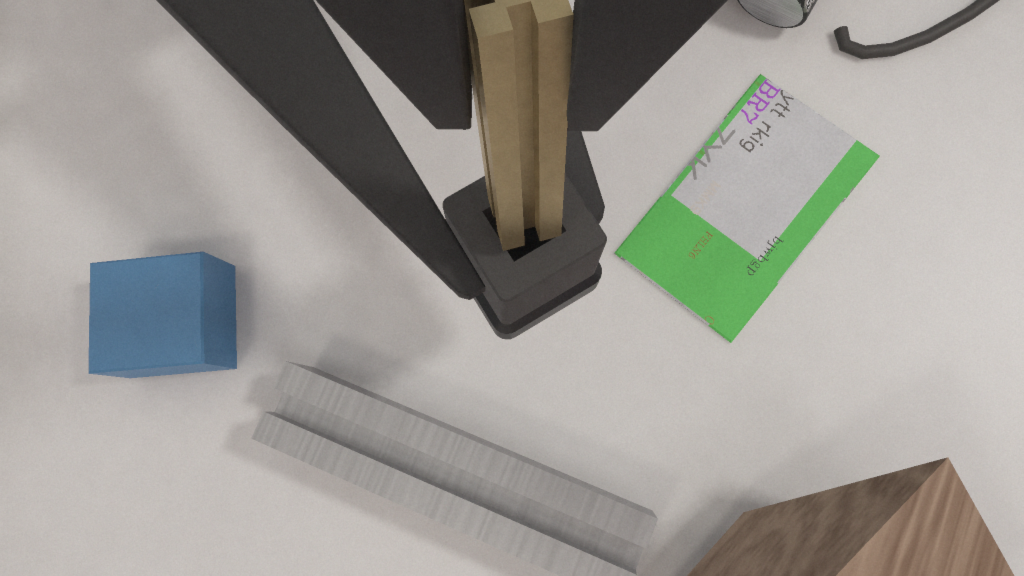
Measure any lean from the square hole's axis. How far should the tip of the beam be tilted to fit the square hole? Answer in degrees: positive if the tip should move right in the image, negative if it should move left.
-2°
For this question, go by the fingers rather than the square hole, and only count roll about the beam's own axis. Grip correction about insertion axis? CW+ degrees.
+16°
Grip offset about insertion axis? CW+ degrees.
-16°
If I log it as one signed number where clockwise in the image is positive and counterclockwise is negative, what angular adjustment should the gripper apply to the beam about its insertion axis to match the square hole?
-16°
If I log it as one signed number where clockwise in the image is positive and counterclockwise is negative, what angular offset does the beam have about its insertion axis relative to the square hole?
16°
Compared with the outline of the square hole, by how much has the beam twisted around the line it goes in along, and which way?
Clockwise, 16°.
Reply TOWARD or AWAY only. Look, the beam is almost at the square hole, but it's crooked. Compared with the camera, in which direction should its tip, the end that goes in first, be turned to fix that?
AWAY
